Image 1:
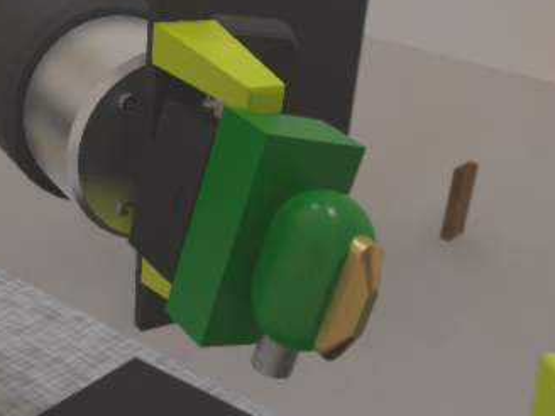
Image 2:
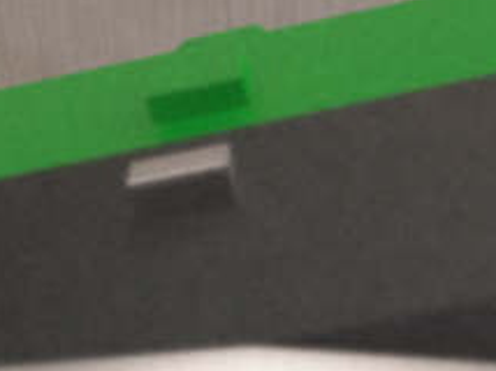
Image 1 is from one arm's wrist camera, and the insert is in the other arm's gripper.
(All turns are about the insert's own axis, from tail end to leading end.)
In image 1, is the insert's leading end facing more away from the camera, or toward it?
Toward

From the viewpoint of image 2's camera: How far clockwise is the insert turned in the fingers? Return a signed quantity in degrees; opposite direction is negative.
-13

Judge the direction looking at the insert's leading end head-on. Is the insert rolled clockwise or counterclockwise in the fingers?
Clockwise
